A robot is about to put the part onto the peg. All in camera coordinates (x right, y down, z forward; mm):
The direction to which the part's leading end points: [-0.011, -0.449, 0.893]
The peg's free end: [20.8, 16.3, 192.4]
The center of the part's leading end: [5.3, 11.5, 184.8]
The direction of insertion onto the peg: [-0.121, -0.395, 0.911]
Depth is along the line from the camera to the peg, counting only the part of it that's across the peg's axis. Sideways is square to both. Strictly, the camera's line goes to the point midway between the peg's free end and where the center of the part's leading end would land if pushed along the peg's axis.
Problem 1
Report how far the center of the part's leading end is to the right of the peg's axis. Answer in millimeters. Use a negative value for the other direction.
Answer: -12
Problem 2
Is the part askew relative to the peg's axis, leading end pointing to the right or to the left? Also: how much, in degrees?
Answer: Right, 7.0 degrees
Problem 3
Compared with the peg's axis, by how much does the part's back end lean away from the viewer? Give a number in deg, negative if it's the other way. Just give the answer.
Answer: 0.8
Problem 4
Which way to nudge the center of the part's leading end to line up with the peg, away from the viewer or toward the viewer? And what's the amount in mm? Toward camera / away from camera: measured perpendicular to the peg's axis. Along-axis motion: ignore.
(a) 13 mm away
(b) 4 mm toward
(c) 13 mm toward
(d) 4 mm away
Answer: a
